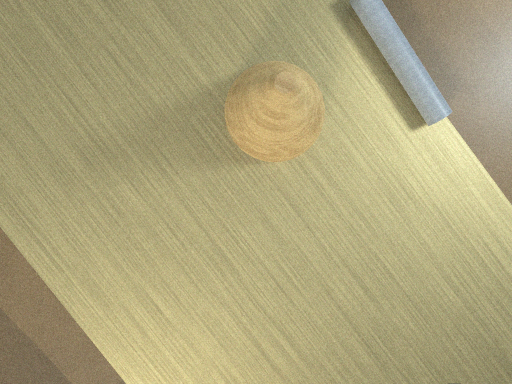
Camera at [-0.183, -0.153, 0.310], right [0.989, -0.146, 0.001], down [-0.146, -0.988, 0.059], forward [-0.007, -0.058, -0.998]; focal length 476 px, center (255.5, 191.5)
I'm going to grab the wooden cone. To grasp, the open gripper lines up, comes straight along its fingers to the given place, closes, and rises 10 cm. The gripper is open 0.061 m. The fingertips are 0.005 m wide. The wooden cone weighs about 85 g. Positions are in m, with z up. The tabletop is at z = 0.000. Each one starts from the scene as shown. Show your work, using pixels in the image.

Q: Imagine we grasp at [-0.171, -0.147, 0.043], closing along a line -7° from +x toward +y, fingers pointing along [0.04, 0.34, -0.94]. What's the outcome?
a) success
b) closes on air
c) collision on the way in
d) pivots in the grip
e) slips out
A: Open fingertips: [219, 151] and [328, 149]
Their height above the table: 0.043 m
Way in: clear.
Between the pads: nothing. They close 0.003 m to the side of it.
Answer: b

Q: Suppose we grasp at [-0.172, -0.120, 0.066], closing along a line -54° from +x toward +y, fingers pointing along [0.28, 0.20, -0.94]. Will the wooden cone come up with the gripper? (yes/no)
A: Open fingertips: [225, 50] and [308, 138]
Their height above the table: 0.066 m
Way in: clear.
The fingers overlap it by 0.025 m from their tips.
Width at the pads: 0.030 m
Once gripped, the pads press on it about 15° from head-on.
Weight: about 85 g
Center of mass: [276, 105]
The pads can hold that.
Answer: yes
